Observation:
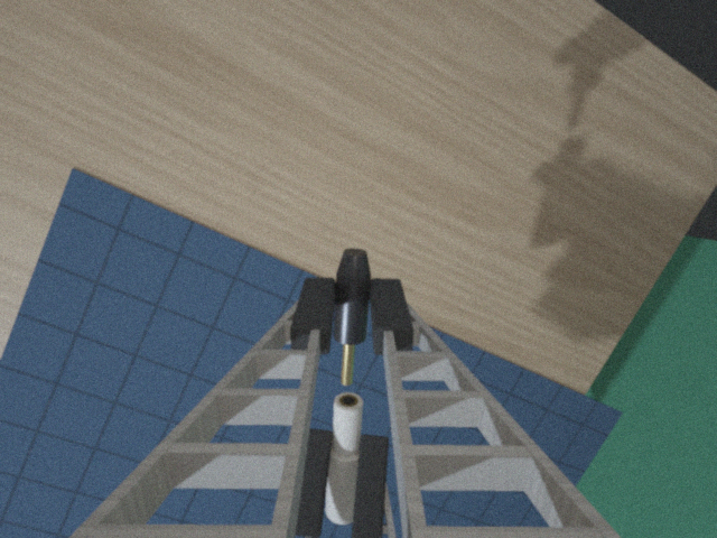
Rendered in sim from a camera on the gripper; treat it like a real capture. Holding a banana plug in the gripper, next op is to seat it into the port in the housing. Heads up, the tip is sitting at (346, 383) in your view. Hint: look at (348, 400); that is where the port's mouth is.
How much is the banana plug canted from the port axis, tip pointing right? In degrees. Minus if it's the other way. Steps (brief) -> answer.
Tip at (346, 383)
30 mm back along its center line: (352, 302)
If it were straight, that would be at (350, 300)
The difference has a component of 1.1 px right
At about 3.24 px/mm, that's 1.1 / 3.24 = 0.3 mm
Its back end leans asin(0.3 / 30) = 1° that way, so its tip points left
Answer: -1
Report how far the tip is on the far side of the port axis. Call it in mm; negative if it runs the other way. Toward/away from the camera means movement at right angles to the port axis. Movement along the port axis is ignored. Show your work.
Tip at (346, 383), port at (348, 400)
Gap along the axis ≈ 5.6 mm
Pushed straight in, it lands at (345, 397)
Its miss has a component of 3.3 px away from the camera
Scale that way ≈ 1.87 px/mm
Offset = 3.3 / 1.87 = 1.8 mm
Answer: 1.8
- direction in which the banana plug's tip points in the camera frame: [-0.07, 0.93, 0.37]
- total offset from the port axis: 2.0 mm
